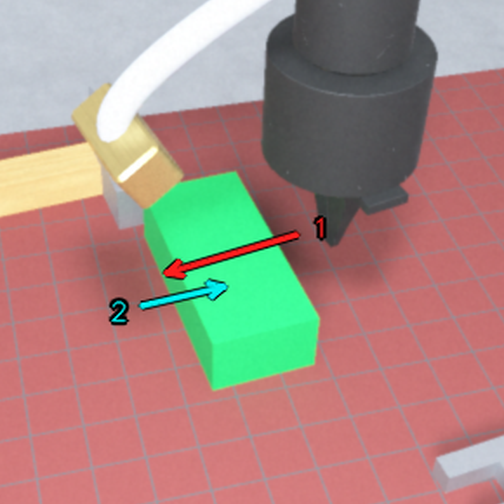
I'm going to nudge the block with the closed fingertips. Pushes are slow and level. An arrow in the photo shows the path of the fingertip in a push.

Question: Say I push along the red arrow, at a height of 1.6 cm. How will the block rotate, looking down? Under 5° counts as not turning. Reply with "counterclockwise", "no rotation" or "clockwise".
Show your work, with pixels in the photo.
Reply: The push goes from [296, 234] to [167, 272].
In the photo, it goes mostly left.
The center of mass is at [224, 274].
The push's line passes above the center of mass.
Pushing left, above the center of mass, turns it counterclockwise.
Answer: counterclockwise
